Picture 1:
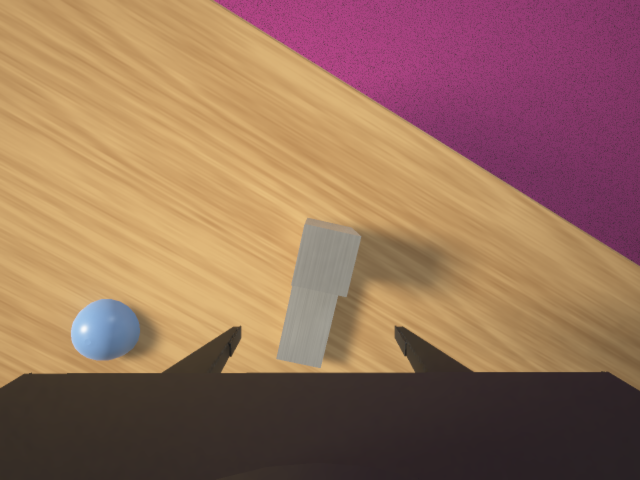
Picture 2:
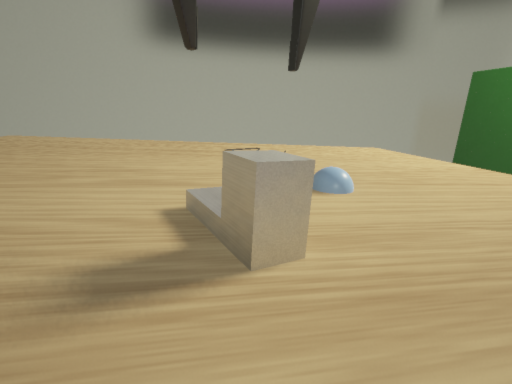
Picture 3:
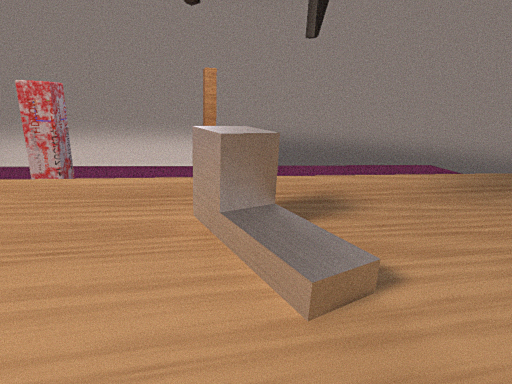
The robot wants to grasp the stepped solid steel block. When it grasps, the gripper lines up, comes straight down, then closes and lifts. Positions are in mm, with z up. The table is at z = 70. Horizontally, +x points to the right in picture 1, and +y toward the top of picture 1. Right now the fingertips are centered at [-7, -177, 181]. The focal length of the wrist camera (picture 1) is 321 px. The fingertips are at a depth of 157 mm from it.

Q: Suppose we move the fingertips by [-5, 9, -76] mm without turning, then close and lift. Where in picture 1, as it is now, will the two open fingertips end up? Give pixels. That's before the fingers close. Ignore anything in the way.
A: [259, 274] and [362, 274]

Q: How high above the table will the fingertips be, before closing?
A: 35 mm

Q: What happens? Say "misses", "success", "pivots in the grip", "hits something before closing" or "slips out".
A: success

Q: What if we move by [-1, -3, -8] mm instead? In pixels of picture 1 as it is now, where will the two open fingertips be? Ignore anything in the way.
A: [242, 330] and [387, 330]

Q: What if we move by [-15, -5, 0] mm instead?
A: [212, 342] and [364, 341]

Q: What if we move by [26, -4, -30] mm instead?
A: [298, 315] and [426, 315]

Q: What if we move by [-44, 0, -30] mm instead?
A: [177, 310] and [306, 310]
